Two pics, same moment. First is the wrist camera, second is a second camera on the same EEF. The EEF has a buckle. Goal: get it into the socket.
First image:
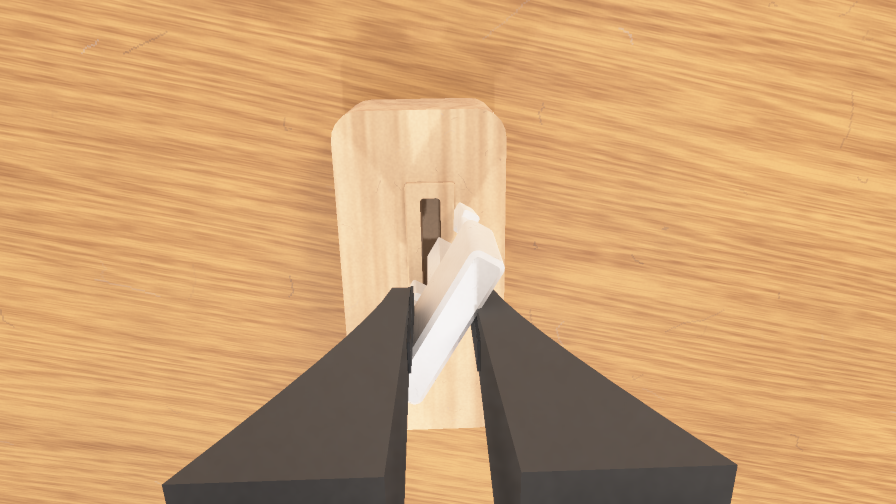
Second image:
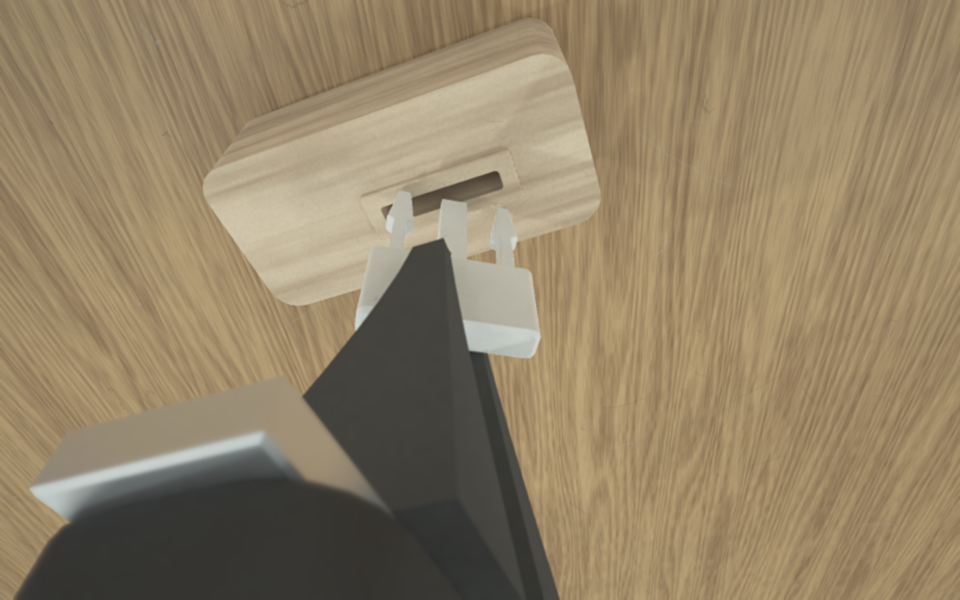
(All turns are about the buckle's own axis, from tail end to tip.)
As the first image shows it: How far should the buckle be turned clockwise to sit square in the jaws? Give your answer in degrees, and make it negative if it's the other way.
-31
